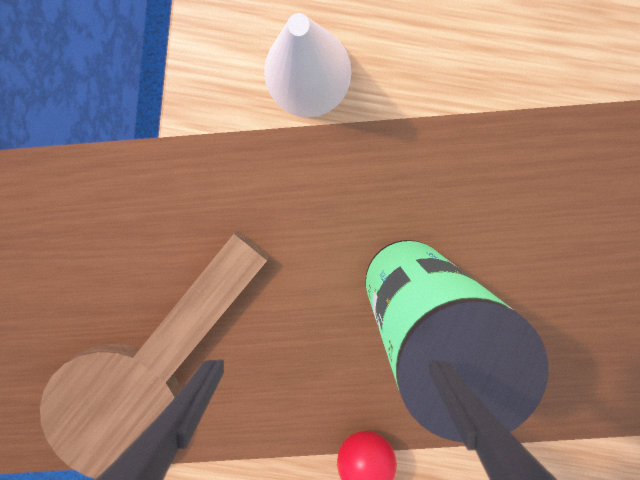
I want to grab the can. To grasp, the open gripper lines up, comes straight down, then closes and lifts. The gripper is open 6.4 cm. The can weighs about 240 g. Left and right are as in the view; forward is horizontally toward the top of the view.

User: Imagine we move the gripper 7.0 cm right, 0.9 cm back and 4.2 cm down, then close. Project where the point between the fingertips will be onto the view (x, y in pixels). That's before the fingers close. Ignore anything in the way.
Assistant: [498, 343]

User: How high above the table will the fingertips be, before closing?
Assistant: 11.0 cm

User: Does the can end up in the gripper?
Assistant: No

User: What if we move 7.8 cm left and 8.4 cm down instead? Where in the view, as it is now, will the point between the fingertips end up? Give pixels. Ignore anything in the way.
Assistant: [169, 291]

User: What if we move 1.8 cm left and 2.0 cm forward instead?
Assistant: [267, 305]

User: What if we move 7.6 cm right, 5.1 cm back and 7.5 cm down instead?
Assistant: [479, 397]

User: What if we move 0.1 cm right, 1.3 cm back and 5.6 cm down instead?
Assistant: [328, 338]
